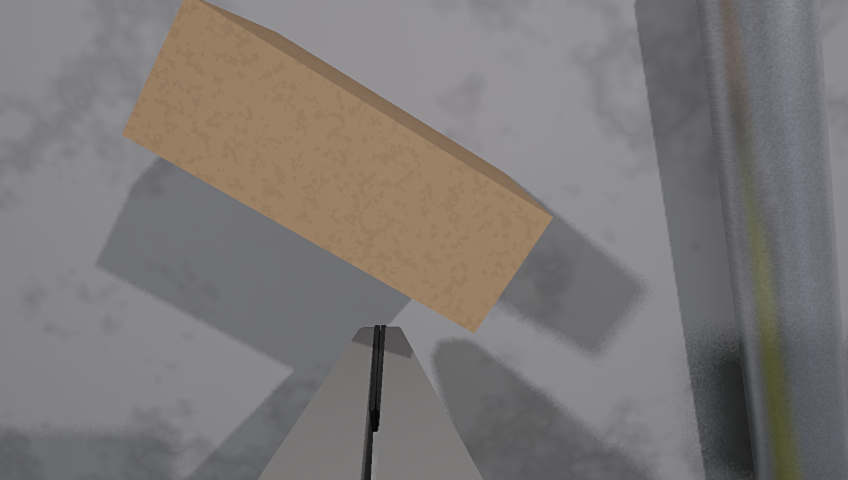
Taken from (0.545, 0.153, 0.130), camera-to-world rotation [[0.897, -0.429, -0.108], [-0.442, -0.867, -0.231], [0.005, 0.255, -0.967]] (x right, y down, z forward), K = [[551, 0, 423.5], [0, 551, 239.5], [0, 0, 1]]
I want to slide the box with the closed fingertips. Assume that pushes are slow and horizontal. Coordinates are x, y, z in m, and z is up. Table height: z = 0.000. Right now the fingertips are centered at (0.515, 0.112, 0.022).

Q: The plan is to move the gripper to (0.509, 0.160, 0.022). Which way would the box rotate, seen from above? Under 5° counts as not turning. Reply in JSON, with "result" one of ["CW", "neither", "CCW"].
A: {"result": "CW"}

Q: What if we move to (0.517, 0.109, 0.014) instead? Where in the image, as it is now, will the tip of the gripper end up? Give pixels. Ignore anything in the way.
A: (397, 328)

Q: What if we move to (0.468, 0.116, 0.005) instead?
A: (213, 371)

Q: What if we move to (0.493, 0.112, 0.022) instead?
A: (291, 377)

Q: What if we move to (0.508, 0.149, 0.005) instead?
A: (283, 184)

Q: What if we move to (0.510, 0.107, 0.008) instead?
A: (377, 338)
